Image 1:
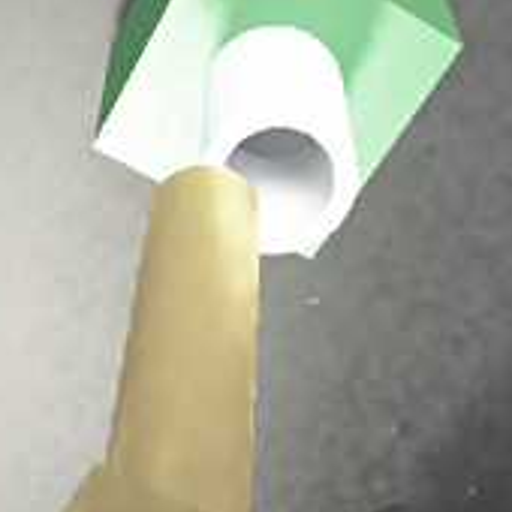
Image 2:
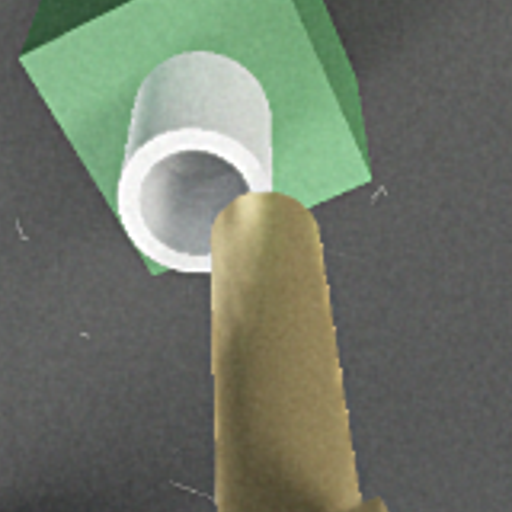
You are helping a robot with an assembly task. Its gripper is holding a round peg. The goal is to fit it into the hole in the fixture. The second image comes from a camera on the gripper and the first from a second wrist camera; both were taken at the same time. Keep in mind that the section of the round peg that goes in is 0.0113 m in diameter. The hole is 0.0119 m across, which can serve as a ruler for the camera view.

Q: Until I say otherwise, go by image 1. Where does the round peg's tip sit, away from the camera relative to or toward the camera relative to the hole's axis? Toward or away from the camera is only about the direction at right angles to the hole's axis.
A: away

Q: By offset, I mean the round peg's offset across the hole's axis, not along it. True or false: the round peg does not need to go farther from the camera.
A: True

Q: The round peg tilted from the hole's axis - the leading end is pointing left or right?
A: right

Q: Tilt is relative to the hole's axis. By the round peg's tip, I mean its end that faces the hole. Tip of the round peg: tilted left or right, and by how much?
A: Right by 2°
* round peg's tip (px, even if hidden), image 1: (205, 210)
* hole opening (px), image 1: (277, 182)
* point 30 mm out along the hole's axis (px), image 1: (289, 349)
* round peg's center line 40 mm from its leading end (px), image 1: (178, 460)
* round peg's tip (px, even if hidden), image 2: (264, 235)
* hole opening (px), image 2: (195, 204)
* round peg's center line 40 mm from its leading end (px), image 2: (286, 485)
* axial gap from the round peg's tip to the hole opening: 2.0 mm
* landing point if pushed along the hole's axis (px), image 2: (264, 226)
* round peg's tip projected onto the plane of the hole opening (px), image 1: (205, 201)

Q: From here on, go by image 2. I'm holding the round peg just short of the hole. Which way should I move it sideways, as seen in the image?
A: Left.
